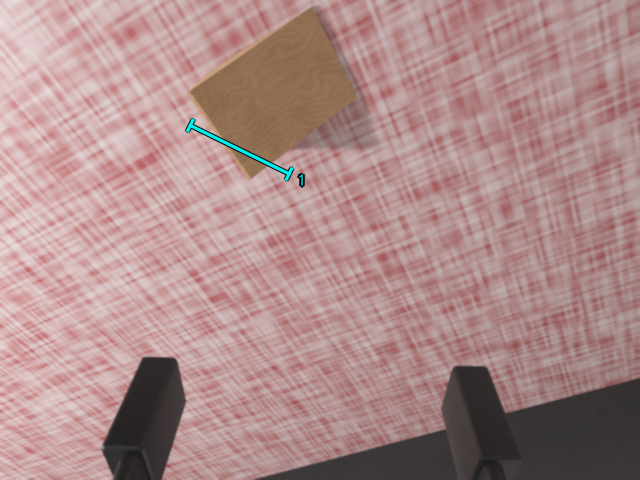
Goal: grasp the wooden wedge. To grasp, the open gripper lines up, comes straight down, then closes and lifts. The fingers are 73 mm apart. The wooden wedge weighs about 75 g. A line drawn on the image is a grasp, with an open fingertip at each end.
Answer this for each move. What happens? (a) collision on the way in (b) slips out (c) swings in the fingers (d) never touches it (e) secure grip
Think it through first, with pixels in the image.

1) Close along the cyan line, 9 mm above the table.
Open fingertips: (190, 125) and (289, 173)
Way in: clear.
The fingers overlap it by 40 mm from their tips.
They meet a corner or a slope.
That's too steep for friction to hold.
Answer: b
